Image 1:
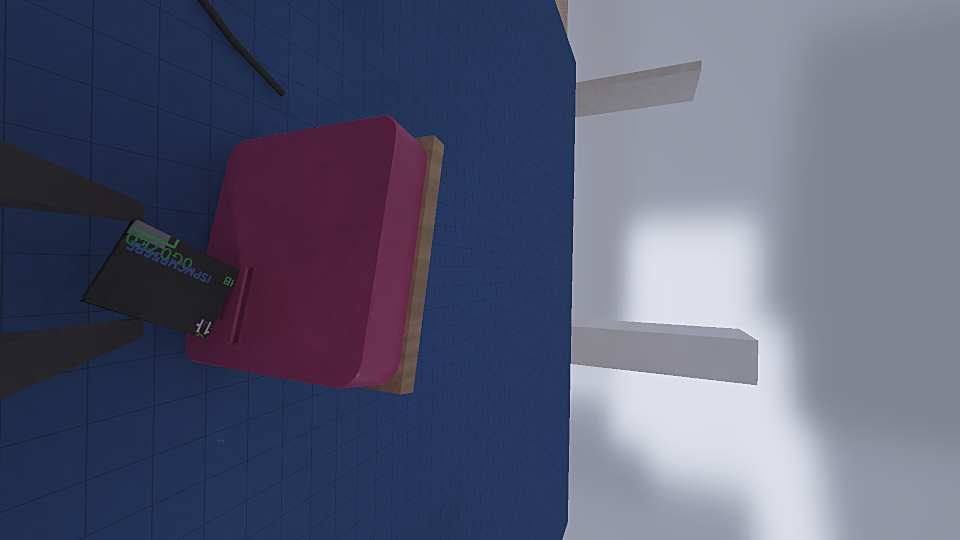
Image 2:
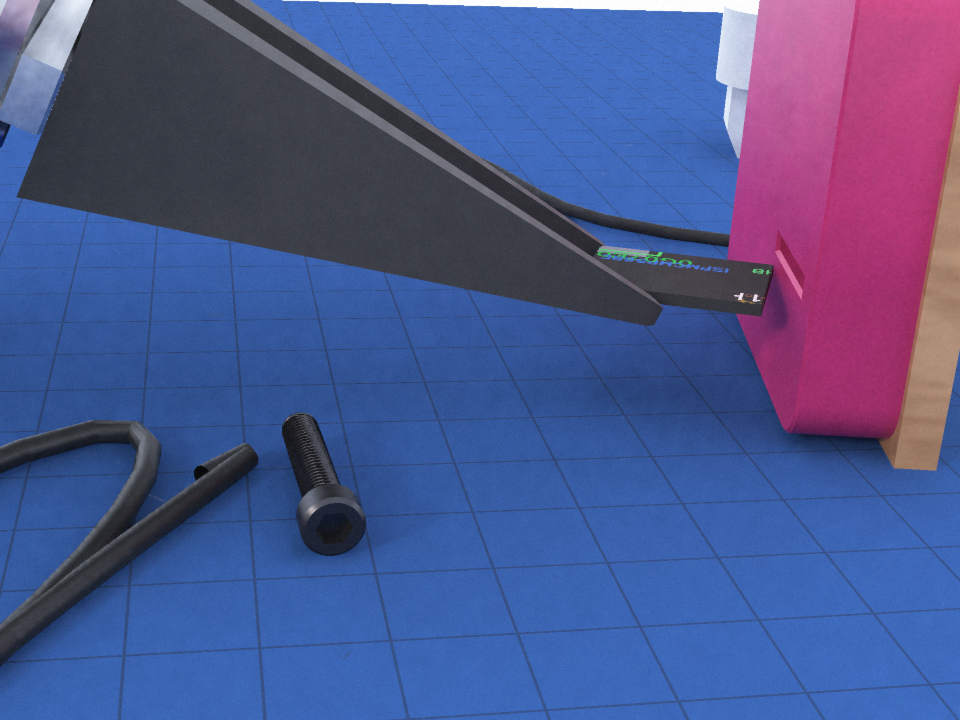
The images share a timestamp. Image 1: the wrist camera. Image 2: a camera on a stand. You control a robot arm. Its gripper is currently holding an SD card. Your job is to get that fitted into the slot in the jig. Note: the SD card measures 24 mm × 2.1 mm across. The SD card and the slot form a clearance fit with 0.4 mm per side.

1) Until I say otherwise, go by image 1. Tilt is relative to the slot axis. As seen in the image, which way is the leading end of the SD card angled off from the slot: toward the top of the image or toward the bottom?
bottom
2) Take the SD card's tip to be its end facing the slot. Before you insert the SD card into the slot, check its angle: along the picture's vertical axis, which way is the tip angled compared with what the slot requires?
Down
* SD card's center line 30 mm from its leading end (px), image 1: (117, 261)
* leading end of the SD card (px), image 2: (767, 289)
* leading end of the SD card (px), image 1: (222, 303)
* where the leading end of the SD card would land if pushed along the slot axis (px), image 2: (785, 290)
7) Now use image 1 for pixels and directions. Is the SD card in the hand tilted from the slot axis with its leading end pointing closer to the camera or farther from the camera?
closer
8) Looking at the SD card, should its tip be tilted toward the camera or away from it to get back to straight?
away
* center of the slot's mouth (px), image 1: (241, 304)
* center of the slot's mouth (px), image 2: (789, 263)
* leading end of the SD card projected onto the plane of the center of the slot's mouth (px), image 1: (231, 304)
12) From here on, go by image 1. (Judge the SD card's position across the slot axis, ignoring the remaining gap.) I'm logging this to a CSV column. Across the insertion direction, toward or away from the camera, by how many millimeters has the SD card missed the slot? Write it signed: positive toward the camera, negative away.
-5.0
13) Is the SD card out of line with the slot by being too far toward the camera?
No
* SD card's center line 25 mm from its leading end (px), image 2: (626, 273)
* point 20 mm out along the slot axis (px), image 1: (174, 295)
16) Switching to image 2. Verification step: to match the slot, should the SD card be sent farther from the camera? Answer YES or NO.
NO
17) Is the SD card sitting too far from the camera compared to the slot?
Yes
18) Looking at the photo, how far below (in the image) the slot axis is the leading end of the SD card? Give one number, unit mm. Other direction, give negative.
+4.8
